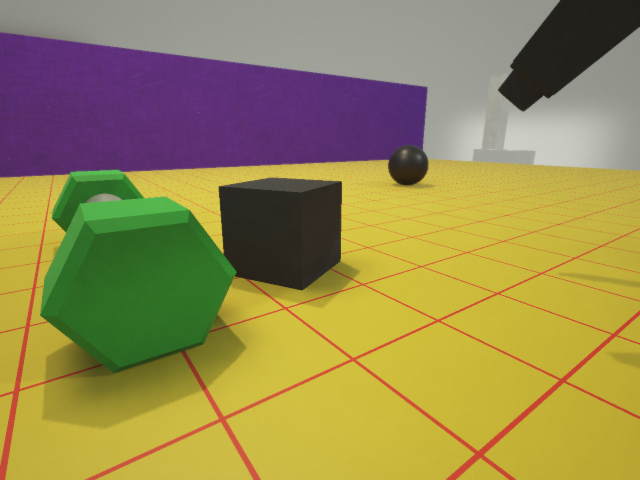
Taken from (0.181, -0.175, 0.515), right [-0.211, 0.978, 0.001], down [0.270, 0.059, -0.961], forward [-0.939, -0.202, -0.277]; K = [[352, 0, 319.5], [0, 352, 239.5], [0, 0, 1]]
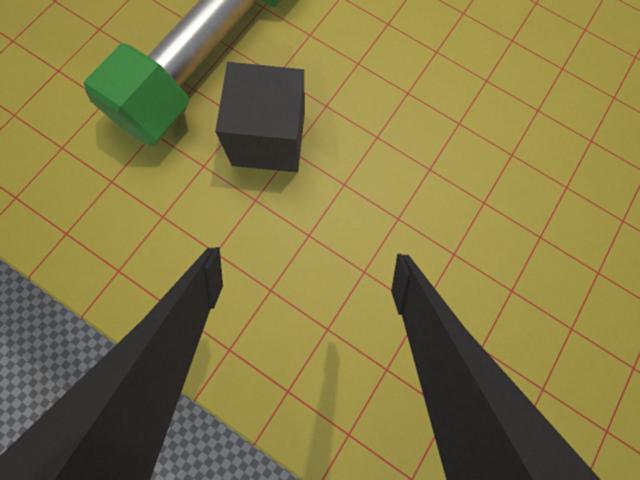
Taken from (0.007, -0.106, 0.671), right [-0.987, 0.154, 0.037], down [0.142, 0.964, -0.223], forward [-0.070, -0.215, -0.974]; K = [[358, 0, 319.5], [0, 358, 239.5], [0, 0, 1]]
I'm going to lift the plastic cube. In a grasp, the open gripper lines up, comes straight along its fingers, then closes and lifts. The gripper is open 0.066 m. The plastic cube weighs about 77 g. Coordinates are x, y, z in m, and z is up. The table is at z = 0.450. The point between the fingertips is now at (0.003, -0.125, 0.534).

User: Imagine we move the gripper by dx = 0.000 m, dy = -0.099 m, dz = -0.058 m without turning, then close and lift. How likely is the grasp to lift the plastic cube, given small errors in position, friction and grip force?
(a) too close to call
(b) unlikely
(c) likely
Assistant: a

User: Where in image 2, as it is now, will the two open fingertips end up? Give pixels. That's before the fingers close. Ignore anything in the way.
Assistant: (228, 119) and (337, 124)
